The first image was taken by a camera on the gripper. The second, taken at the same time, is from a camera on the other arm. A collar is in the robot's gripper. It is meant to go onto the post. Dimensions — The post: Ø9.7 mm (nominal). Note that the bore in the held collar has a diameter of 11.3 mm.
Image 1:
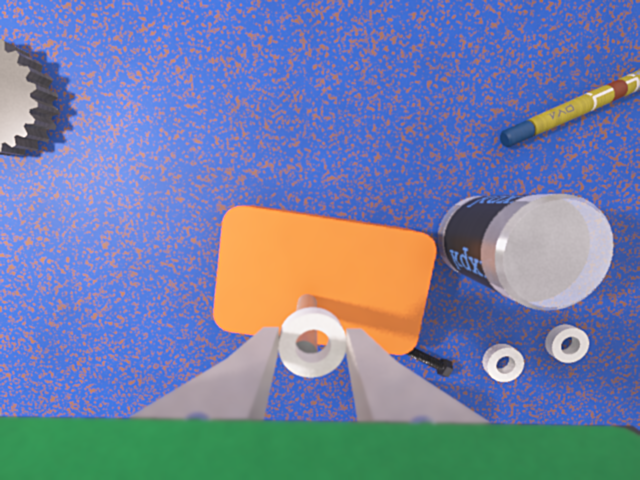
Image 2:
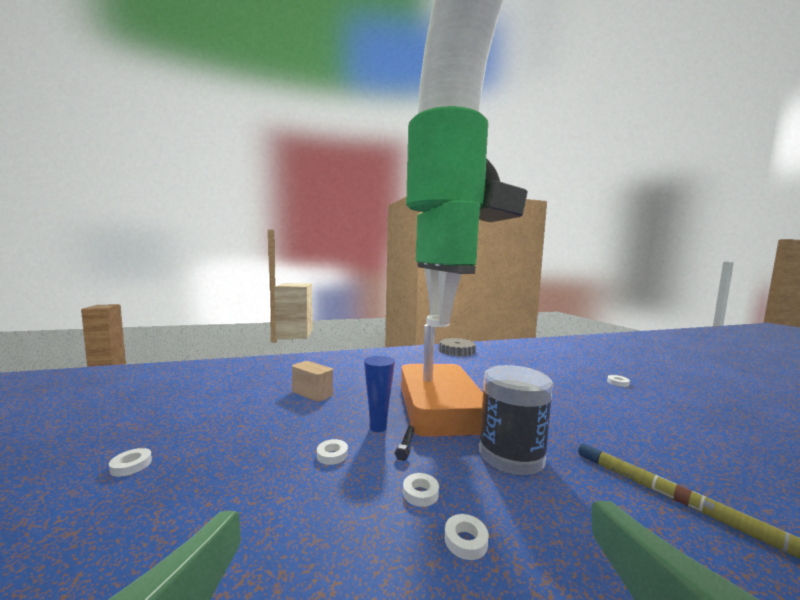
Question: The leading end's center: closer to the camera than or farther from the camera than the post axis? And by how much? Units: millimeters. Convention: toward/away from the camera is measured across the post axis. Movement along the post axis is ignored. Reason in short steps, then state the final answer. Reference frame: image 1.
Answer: Image 1: leading end at (311, 337), post at (303, 354)
Image 2: leading end at (437, 323), post at (429, 325)
Let g be the gap along the axis, d the offset away from image 1's camera, and s the offset to the right in image 1
s ≈ 2.5 mm
In image 1 it looks -5.3 mm out along the axis: 0.46 g + 0.89 d - 0.02 s = -5.3
In image 2 it looks 1.8 mm out along the axis: 0.98 g - 0.06 d - 0.2 s = 1.8
Solving: g = 1.9 mm, d = -6.9 mm
Final answer: Closer, 6.9 mm
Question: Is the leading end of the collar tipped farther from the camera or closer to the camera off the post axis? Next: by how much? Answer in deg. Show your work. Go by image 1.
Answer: If it were straight, the collar would be seen about 25° from end-on
It's seen about 26° from end-on
Its back end leans 26 - 25 = 1° farther from the camera, so its leading end points closer to the camera
Final answer: Closer, 1°
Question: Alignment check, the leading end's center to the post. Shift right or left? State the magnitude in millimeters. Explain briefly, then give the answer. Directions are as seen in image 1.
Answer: Leading end at (311, 337), post at (303, 354)
Gap along the axis ≈ 1.9 mm
Pushed straight on, it lands at (311, 335)
Its miss has a component of 7.3 px right
Scale that way ≈ 2.97 px/mm
Offset = 7.3 / 2.97 = 2.5 mm
Final answer: Left, 2.5 mm
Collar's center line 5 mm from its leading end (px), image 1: (312, 344)
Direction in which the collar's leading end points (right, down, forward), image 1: [-0.10, -0.18, 0.98]
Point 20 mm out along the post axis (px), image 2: (430, 304)
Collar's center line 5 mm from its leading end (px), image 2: (438, 318)
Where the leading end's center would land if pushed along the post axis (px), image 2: (437, 325)
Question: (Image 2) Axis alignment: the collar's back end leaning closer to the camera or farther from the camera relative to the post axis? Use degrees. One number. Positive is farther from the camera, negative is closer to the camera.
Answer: -5
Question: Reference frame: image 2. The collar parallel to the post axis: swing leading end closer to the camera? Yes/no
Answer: Yes
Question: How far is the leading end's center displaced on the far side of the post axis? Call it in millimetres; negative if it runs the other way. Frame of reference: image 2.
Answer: -0.3
